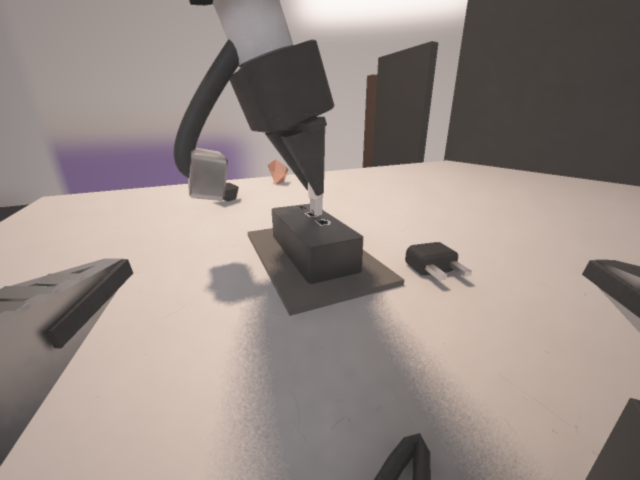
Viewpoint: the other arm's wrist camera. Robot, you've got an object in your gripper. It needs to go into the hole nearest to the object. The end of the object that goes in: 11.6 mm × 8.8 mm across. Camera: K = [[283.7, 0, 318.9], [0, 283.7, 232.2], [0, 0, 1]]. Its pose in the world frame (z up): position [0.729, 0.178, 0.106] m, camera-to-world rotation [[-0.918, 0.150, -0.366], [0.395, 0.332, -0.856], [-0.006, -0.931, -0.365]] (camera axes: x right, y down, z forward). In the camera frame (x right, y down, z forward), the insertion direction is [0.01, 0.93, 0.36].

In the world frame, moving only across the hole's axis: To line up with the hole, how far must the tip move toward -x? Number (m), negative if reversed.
-0.0008

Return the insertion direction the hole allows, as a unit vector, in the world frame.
[0.00, 0.00, -1.00]

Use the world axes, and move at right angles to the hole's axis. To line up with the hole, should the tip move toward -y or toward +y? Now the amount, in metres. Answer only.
0.0084 m -y

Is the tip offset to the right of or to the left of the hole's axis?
right

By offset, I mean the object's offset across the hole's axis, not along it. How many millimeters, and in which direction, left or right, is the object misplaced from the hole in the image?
3.9 mm, right

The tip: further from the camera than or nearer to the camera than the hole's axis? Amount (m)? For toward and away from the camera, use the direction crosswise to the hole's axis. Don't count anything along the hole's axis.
Unclear from this view: somewhere between 0.0170 m nearer and 0.0040 m nearer. I'd look again from closer, or from another side.

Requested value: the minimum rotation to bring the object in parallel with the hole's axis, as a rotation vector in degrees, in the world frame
[0, 0, 0]

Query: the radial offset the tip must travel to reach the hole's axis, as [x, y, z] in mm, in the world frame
[0.8, -8.4, 0.0]

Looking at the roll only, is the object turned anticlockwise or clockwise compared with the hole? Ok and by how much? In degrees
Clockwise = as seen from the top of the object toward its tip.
Unclear from this view: somewhere between 3° clockwise and 34° anticlockwise. A closer look or another angle would help.
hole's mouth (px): (311, 214)
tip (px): (315, 213)
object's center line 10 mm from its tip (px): (315, 203)
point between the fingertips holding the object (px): (315, 191)
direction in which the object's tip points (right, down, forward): [0.01, 0.93, 0.36]
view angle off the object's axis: 72°
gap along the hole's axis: 0.0033 m
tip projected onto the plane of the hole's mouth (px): (315, 216)
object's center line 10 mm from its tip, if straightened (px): (315, 203)
